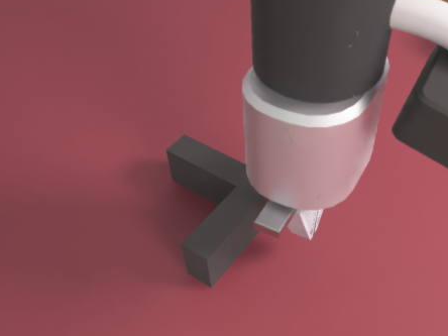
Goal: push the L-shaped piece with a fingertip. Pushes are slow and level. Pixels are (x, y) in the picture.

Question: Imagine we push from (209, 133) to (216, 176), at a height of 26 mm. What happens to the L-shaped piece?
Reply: It slides, and turns counterclockwise by about 10° (seen from above).
